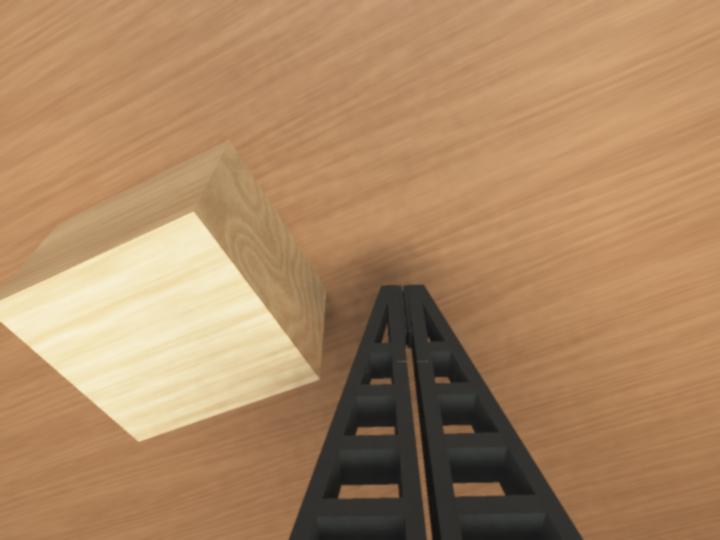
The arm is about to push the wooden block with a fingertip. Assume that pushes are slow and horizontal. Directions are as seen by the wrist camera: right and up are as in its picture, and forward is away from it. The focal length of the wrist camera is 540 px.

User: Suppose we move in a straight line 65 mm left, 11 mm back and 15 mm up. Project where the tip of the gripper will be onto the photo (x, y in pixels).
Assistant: (149, 235)

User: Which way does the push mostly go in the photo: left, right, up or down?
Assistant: left

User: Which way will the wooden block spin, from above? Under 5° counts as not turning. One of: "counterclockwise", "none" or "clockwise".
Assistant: counterclockwise

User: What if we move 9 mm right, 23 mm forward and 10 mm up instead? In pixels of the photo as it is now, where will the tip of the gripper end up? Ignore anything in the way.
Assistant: (424, 259)

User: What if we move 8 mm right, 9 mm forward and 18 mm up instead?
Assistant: (427, 229)
